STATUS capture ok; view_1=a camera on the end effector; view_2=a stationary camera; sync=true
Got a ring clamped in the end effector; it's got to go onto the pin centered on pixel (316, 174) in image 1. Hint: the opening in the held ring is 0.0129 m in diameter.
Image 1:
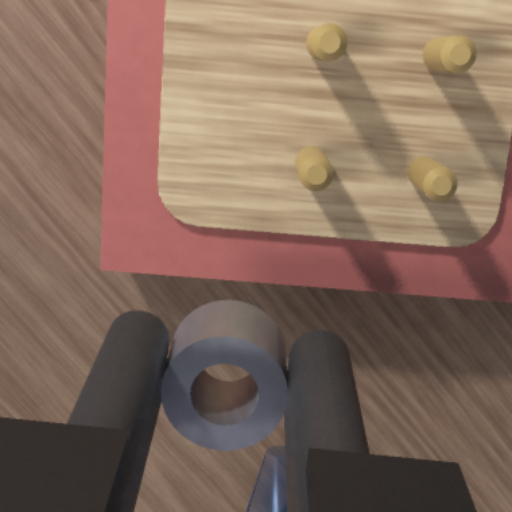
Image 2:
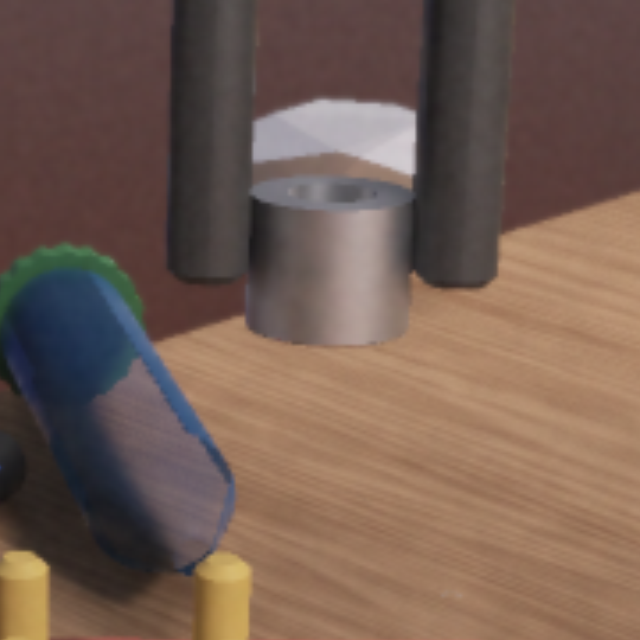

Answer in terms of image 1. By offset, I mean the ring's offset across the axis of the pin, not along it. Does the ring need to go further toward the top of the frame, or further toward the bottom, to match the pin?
Further toward the top
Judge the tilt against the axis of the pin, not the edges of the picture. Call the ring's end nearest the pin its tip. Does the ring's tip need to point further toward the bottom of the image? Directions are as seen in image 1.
Yes
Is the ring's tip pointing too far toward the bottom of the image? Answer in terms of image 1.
No
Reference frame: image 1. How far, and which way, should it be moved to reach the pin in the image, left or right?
19.4 mm right
